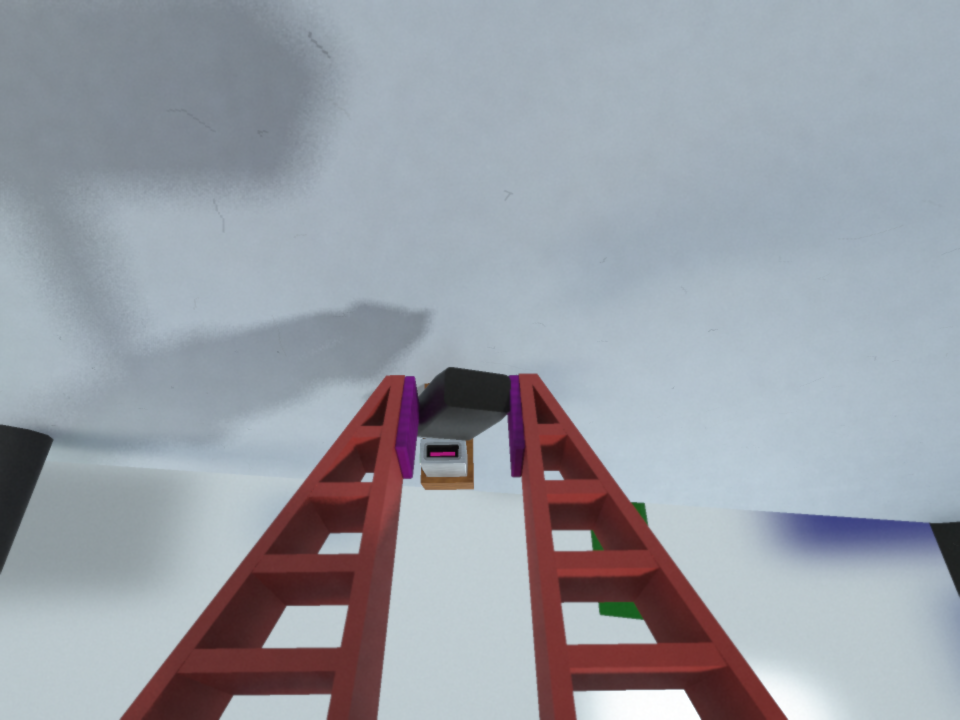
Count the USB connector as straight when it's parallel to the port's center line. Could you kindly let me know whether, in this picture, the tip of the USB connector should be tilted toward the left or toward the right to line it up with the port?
The tip should be tilted toward the right.

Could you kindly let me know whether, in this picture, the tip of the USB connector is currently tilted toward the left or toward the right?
The tip is tilted toward the left.

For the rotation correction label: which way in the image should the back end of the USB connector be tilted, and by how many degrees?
Left, 22°

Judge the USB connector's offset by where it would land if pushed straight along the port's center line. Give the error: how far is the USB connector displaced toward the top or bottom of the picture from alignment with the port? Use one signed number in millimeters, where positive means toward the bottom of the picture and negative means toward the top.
+4.2 mm

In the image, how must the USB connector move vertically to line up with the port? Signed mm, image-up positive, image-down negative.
+4.2 mm
